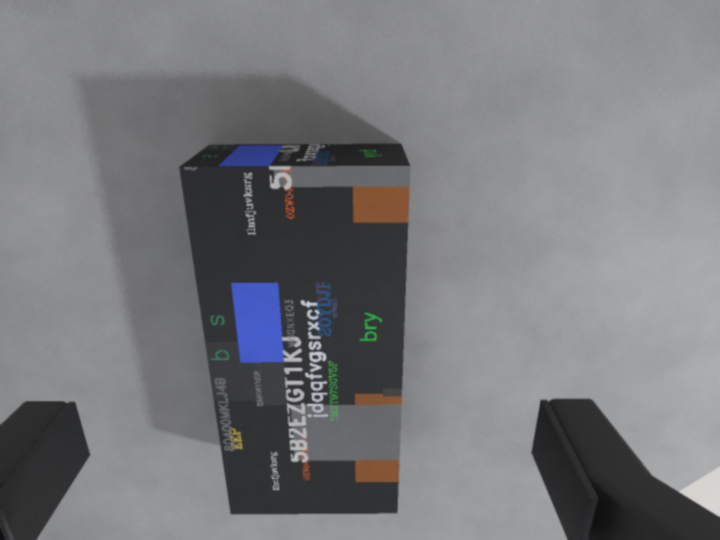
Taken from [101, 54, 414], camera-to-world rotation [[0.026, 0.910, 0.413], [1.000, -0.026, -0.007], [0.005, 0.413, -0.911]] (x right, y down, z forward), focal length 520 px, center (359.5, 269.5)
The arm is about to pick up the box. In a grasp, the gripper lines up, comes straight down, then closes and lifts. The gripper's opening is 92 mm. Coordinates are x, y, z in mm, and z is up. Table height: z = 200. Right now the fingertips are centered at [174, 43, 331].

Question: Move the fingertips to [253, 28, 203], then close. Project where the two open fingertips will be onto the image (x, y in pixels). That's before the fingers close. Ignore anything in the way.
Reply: [218, 375] and [405, 375]

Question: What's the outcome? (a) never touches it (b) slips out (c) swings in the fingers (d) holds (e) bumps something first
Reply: d
